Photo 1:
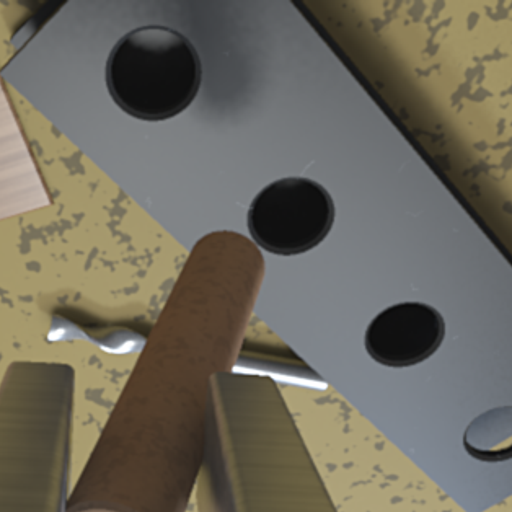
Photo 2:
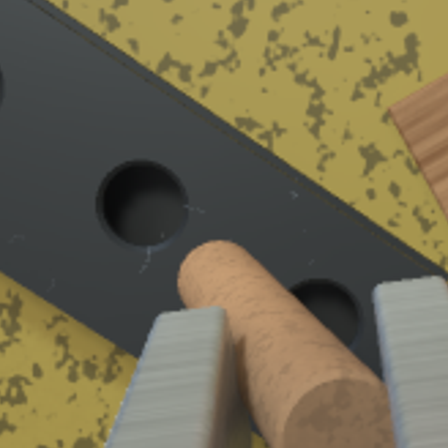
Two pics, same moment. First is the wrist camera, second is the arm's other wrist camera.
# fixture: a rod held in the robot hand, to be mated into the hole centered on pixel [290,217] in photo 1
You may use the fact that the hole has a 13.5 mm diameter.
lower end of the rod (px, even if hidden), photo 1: (227, 264)
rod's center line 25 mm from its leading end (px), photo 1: (190, 354)
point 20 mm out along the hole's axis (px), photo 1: (306, 277)
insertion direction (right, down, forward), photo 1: [-0.01, -0.62, 0.78]
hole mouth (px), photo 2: (142, 206)
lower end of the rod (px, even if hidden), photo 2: (218, 280)
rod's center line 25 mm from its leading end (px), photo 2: (255, 326)
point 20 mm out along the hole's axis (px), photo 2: (118, 226)
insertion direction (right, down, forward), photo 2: [0.01, -0.25, 0.97]
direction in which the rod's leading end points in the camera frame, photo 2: [-0.26, -0.25, 0.93]
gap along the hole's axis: 31 mm
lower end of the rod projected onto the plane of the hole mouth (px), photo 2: (237, 241)
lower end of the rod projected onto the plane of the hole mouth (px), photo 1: (213, 170)
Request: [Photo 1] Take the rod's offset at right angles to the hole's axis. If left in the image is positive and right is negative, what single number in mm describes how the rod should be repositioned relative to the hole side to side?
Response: -11 mm
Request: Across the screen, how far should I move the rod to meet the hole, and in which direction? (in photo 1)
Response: 11 mm to the right
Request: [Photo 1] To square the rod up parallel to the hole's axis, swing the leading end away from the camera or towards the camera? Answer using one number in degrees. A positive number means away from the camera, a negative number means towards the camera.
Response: -8
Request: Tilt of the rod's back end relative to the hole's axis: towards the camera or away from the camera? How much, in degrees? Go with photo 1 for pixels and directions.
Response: 8° towards
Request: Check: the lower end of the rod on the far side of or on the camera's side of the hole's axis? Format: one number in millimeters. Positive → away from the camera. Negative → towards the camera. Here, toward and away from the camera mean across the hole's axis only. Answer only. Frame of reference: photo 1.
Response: -12
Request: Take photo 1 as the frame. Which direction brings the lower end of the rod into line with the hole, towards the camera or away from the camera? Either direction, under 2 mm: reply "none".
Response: away
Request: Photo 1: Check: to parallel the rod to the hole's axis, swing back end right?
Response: yes
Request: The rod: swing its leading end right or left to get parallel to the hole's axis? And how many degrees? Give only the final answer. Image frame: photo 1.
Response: 13° left
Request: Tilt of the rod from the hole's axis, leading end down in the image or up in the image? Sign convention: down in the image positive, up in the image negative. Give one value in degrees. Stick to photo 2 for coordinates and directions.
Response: -1
